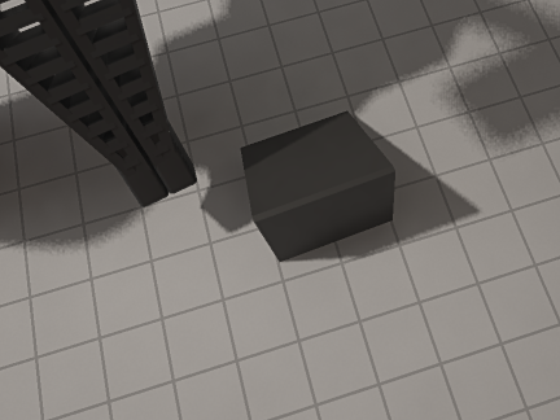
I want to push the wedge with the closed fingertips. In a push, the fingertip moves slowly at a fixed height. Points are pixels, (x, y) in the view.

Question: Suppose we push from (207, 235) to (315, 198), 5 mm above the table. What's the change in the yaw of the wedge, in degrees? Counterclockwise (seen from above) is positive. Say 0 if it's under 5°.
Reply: 0
